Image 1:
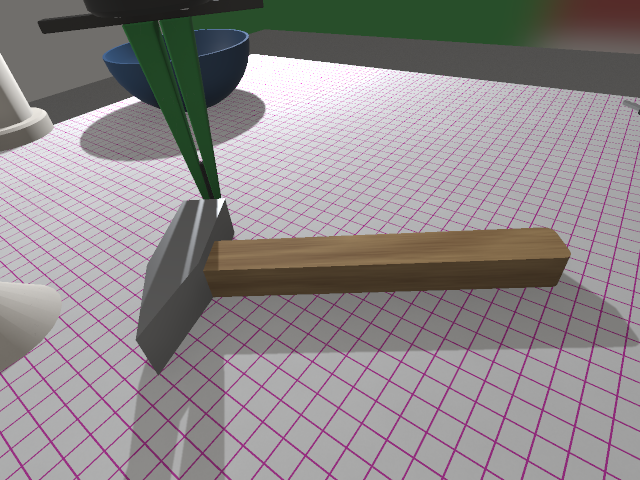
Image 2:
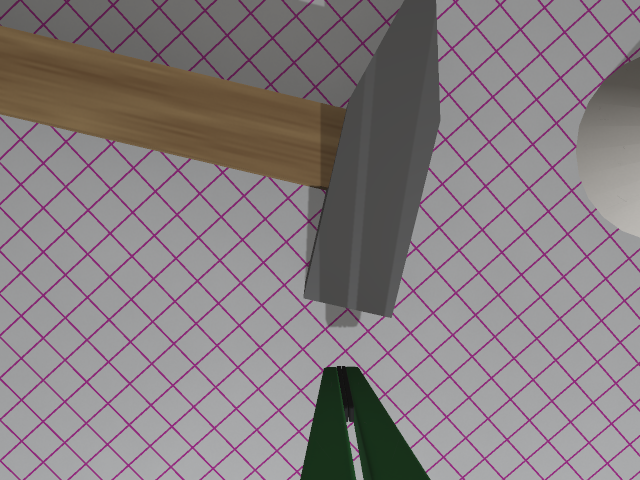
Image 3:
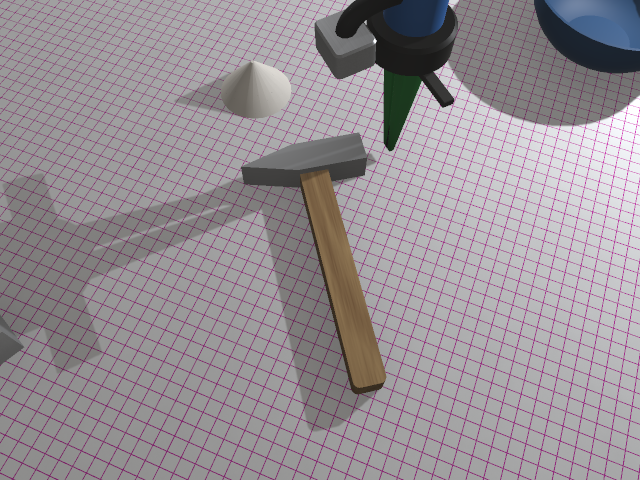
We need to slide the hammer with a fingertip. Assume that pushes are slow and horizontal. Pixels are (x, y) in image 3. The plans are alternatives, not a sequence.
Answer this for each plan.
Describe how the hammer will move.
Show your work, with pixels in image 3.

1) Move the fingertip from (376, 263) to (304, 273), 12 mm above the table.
Center of mass: (317, 173)
Looking along the push, its line passes 97 mm left of the center of mass.
Pushing on the left turns it clockwise.
Answer: It slides, and turns clockwise by about 25° (seen from above).

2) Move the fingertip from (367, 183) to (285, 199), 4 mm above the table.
Center of mass: (317, 173)
Looking along the push, its line passes 15 mm left of the center of mass.
Pushing on the left turns it clockwise.
Answer: It slides, and turns clockwise by about 35° (seen from above).

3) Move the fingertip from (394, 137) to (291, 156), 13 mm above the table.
Center of mass: (317, 173)
Looking along the push, its line passes 25 mm right of the center of mass.
Pushing on the right turns it counterclockwise.
Answer: It slides, and turns counterclockwise by about 35° (seen from above).

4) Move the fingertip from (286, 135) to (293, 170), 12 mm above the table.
Center of mass: (317, 173)
Looking along the push, its line passes 20 mm right of the center of mass.
Pushing on the right turns it counterclockwise.
Answer: It slides, and turns counterclockwise by about 20° (seen from above).

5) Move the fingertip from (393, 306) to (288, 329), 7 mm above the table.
Center of mass: (317, 173)
Looking along the push, its line passes 138 mm left of the center of mass.
Pushing on the left turns it clockwise.
Answer: It slides, and turns clockwise by about 25° (seen from above).

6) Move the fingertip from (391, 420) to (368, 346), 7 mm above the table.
Center of mass: (317, 173)
The line of the push goes through the center of mass.
That leaves almost no lever to turn it.
Answer: It slides along with almost no turn.

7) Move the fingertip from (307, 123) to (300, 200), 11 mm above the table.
Center of mass: (317, 173)
Looking along the push, its line passes 13 mm right of the center of mass.
Pushing on the right turns it counterclockwise.
Answer: It slides, and turns counterclockwise by about 35° (seen from above).

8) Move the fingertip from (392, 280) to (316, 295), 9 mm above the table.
Center of mass: (317, 173)
Looking along the push, its line passes 116 mm left of the center of mass.
Pushing on the left turns it clockwise.
Answer: It slides, and turns clockwise by about 20° (seen from above).
